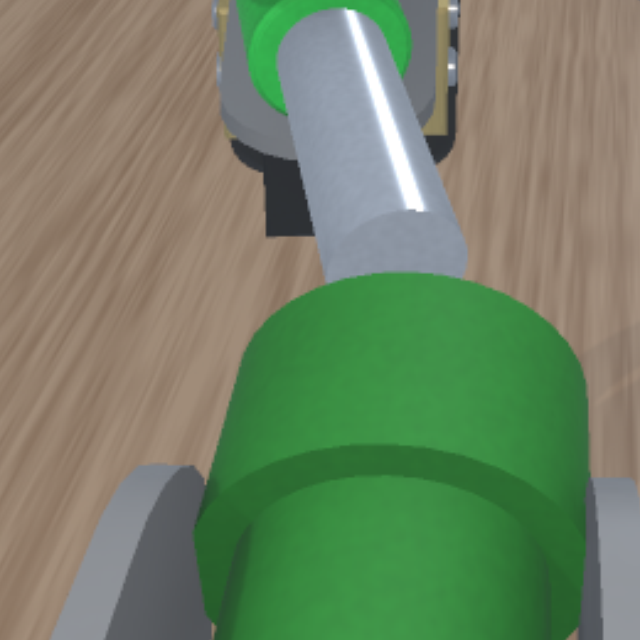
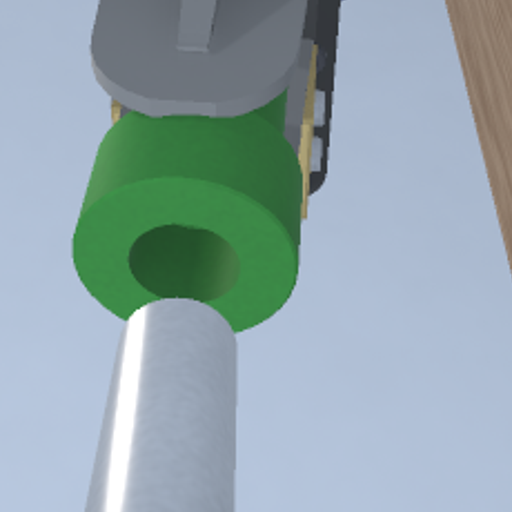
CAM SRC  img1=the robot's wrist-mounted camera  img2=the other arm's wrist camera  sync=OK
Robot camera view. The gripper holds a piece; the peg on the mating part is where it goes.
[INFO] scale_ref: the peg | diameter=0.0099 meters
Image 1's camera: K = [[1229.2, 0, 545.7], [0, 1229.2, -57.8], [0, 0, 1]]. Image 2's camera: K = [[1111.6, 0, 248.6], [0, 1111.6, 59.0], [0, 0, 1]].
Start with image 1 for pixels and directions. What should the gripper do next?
Swing the piece's rear end 18 deg right, pivoting on its leading end. Move the piece 1.4 mm right. Then push it straight on.
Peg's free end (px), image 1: (398, 268)
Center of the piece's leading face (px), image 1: (413, 397)
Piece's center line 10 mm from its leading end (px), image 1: (395, 549)
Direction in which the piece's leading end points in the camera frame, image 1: [0.00, -0.49, 0.87]
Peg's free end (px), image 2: (177, 350)
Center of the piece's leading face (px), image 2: (184, 264)
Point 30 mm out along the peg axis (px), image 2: (194, 194)
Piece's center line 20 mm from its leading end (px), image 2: (207, 127)
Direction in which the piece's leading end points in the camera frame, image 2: [-0.08, 0.59, -0.81]
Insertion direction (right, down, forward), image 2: [0.00, 0.31, -0.95]
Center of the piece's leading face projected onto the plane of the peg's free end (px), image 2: (176, 335)
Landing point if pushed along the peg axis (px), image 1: (377, 271)
